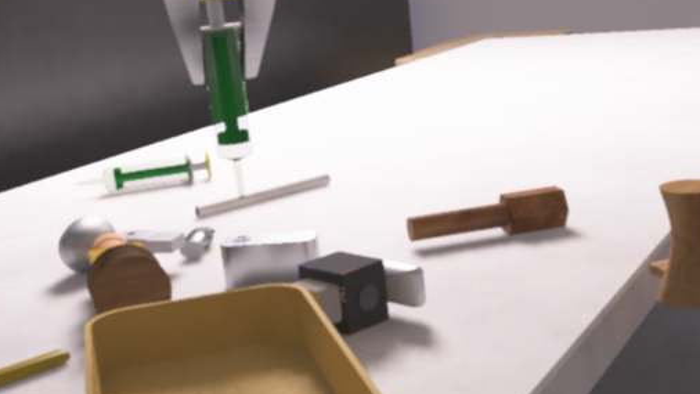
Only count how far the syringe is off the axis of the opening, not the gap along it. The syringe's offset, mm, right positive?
2.9 mm
